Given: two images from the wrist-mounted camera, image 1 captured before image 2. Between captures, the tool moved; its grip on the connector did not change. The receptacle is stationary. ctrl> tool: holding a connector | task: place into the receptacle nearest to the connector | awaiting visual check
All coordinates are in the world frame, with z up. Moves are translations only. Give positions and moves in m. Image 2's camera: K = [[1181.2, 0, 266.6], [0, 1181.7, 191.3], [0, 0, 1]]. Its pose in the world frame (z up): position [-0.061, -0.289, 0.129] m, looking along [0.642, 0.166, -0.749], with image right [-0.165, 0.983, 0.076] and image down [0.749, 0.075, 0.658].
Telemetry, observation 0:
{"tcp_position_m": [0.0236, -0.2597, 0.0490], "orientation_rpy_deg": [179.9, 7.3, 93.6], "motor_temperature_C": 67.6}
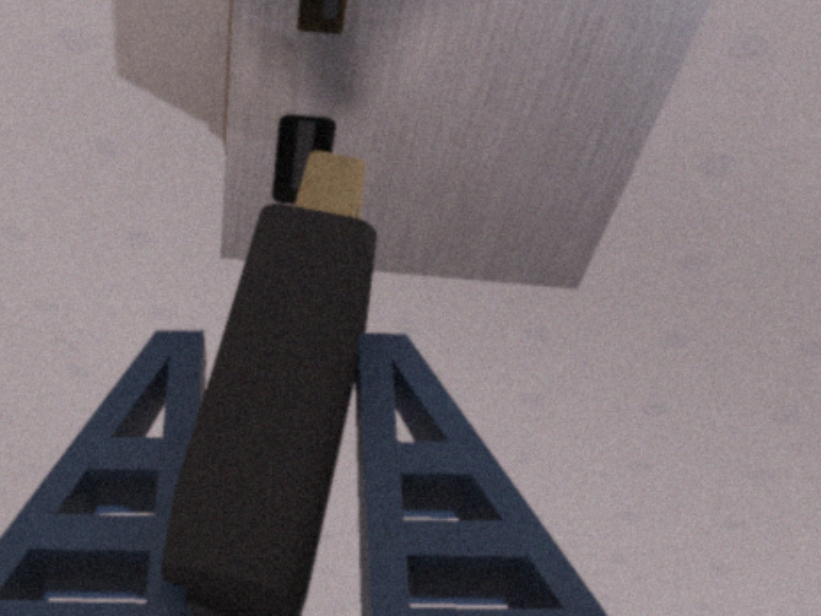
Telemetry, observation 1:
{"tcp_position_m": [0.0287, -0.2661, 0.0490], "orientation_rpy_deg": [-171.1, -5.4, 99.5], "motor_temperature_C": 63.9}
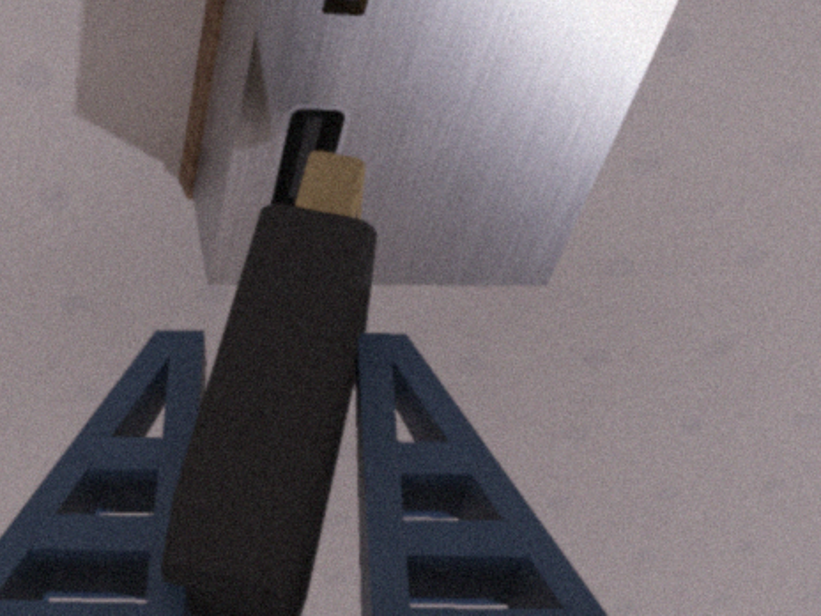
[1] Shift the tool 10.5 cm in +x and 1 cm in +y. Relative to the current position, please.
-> [0.1050, 0.0100, 0.0000]
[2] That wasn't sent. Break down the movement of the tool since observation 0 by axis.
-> [0.0051, -0.0064, 0.0000]
